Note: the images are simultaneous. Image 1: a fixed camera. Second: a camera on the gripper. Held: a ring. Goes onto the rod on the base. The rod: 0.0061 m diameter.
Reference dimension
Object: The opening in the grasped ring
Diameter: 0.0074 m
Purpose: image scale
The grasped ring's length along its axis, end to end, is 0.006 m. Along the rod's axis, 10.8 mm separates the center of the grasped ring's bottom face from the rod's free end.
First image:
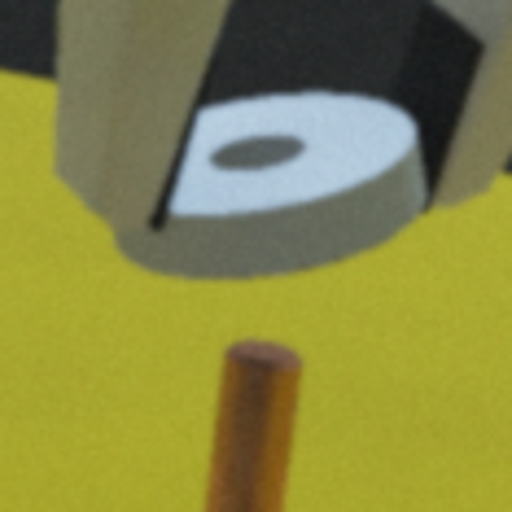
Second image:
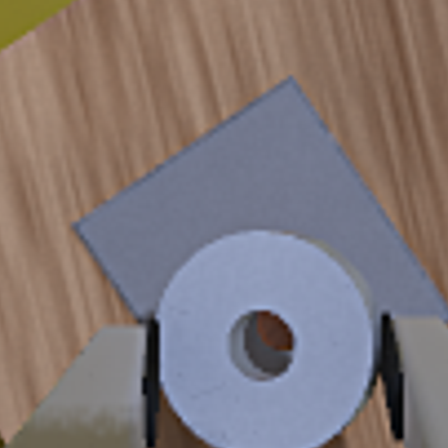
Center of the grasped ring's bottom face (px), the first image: (269, 219)
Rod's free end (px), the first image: (264, 350)
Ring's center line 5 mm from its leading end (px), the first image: (258, 160)
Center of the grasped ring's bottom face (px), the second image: (276, 340)
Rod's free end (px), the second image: (283, 325)
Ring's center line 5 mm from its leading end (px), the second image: (263, 344)
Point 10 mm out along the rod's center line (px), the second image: (286, 339)
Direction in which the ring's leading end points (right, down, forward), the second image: [0.29, 0.00, 0.96]
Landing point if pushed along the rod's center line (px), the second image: (274, 324)
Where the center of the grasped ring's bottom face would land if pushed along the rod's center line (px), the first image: (252, 350)
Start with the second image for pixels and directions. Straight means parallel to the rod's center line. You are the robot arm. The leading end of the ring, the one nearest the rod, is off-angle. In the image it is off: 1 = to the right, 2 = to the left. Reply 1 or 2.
1
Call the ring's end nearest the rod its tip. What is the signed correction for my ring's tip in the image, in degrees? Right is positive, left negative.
-17°
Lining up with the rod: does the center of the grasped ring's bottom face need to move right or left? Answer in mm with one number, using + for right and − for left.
1
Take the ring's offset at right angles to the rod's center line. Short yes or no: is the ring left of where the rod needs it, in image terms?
Yes
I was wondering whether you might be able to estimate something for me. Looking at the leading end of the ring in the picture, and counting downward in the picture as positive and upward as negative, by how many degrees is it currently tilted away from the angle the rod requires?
+4°
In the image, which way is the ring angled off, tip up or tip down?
Tip down
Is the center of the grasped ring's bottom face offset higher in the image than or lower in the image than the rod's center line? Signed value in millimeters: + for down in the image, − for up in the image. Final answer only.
0
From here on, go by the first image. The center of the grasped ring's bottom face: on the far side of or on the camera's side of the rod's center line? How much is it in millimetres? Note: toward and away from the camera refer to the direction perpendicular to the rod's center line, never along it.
Camera's side, 1 mm
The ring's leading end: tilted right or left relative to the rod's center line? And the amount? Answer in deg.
Right, 16°
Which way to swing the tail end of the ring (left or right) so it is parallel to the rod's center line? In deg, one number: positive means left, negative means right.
-16
